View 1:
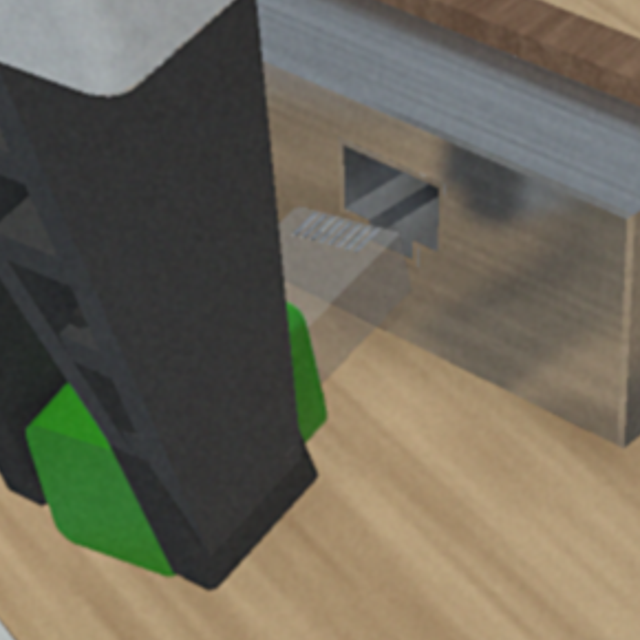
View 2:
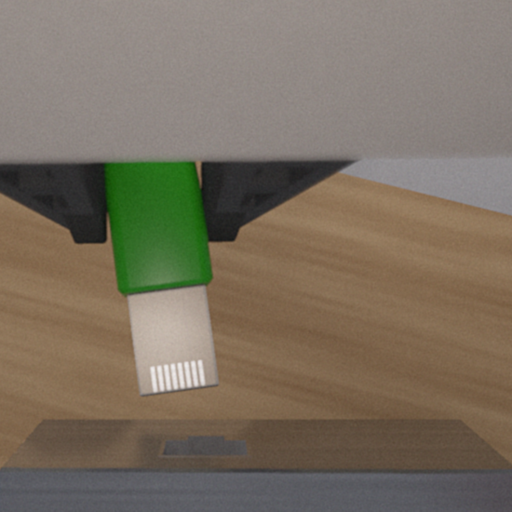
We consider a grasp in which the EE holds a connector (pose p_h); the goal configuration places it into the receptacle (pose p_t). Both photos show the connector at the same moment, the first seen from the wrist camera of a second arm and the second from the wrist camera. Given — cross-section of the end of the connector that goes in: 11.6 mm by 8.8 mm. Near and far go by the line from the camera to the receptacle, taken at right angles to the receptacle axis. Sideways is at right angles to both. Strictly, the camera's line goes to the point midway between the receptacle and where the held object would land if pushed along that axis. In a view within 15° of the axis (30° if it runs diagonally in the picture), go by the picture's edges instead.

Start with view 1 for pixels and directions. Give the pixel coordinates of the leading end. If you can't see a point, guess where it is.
[356, 246]

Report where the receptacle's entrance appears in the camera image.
[391, 198]

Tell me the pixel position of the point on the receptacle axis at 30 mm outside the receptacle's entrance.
[156, 339]

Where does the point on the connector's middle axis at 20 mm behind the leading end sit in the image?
[221, 381]

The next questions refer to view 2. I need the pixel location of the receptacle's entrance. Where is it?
[205, 447]

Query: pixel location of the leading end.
[179, 389]

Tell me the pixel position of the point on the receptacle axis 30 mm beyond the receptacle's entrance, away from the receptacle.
[202, 247]

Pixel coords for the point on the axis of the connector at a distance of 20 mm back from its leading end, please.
[161, 257]

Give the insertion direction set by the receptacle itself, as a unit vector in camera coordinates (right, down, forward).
[0.02, 1.00, 0.02]

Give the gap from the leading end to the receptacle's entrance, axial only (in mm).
8.8

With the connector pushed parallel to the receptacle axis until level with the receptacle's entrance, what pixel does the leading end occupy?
[180, 448]

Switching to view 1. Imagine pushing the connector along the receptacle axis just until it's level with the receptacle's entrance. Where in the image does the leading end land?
[420, 207]

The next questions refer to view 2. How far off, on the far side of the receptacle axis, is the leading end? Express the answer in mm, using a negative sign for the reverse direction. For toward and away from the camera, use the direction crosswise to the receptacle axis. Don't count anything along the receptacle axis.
-0.3

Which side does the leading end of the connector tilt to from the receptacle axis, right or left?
Right

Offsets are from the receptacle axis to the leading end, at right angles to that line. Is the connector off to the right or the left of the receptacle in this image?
The left

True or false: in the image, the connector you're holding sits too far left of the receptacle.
True

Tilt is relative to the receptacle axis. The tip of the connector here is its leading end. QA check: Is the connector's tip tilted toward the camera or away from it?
The tip is tilted 9° toward the camera.

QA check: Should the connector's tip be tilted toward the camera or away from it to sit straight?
The tip should be tilted 9° away from the camera.

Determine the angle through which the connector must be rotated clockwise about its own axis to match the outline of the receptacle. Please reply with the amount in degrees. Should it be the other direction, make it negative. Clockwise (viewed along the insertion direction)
5

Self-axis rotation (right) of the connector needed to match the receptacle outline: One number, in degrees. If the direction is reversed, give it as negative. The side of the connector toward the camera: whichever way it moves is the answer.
-5
